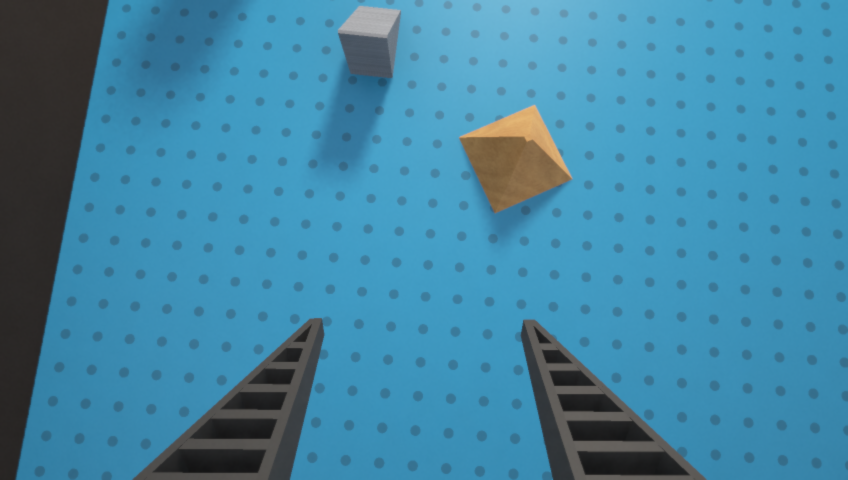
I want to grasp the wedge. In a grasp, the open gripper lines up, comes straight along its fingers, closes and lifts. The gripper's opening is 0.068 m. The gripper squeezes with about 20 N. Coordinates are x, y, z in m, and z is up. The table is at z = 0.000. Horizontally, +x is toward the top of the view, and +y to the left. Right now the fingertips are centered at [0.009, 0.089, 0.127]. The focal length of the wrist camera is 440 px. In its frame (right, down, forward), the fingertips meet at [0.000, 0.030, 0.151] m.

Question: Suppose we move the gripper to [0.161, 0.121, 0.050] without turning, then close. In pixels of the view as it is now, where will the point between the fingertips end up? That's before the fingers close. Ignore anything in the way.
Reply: [366, 44]

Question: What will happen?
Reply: The fingers miss it, and close on air.

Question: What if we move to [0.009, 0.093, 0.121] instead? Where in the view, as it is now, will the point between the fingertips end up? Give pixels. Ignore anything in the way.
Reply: [410, 326]

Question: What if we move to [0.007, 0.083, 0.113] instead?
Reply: [437, 331]

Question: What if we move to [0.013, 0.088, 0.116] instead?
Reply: [425, 315]

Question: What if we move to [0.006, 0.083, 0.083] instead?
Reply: [435, 327]
